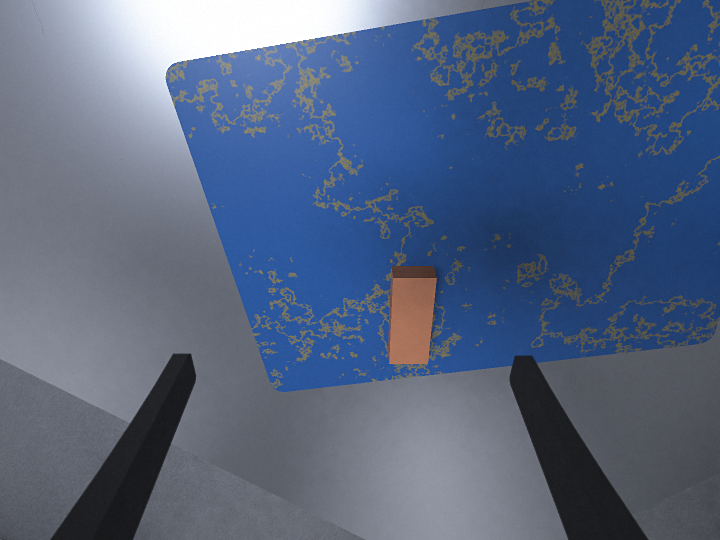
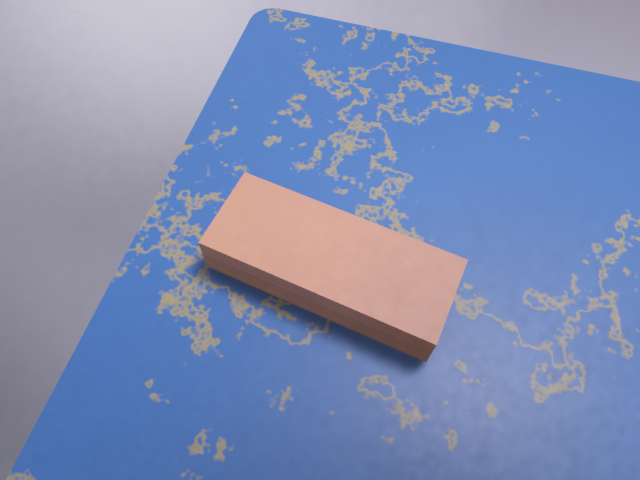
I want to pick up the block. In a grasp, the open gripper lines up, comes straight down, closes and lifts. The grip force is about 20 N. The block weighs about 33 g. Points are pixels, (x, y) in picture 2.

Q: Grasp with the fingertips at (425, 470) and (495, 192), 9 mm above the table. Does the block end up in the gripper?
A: No
